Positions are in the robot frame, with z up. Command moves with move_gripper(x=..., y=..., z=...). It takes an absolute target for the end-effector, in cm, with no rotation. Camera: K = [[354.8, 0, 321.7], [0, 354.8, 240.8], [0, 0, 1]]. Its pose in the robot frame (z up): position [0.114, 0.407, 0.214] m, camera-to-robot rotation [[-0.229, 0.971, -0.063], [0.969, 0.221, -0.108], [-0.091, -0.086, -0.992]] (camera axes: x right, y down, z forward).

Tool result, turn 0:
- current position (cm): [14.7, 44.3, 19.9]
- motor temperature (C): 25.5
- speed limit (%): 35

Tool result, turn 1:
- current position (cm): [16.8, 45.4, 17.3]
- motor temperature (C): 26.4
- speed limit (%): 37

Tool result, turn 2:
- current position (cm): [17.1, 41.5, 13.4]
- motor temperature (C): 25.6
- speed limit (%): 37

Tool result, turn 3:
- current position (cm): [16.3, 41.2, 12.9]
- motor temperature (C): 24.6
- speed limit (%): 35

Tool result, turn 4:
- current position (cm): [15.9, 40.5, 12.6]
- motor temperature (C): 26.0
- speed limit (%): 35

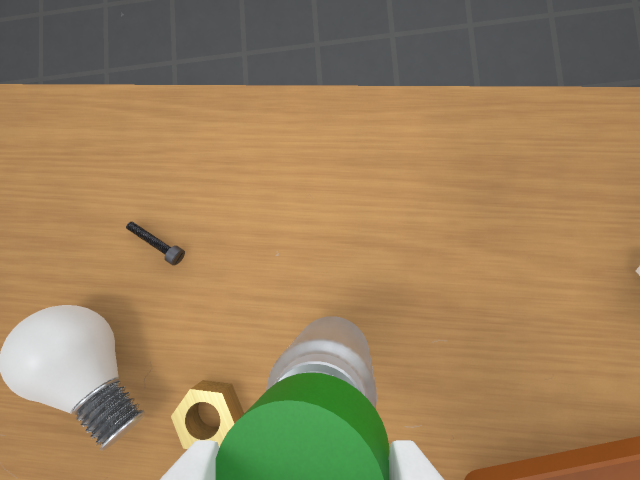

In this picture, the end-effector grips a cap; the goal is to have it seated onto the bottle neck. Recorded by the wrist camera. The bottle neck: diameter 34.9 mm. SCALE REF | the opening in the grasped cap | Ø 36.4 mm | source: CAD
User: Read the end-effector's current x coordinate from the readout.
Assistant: 15.9
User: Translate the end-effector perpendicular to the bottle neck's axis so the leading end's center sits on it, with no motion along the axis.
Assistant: move_gripper(x=16.1, y=40.2, z=12.6)
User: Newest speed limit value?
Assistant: 35%
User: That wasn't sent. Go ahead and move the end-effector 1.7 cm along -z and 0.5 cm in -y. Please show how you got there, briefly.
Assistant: Now at [15.9, 40.5, 12.6]
Move by [0.0, -0.5, -1.7]
x: 15.9 + 0.0 = 15.9
y: 40.5 - 0.5 = 40.0
z: 12.6 - 1.7 = 10.9
Final answer: move_gripper(x=15.9, y=40.0, z=10.9)
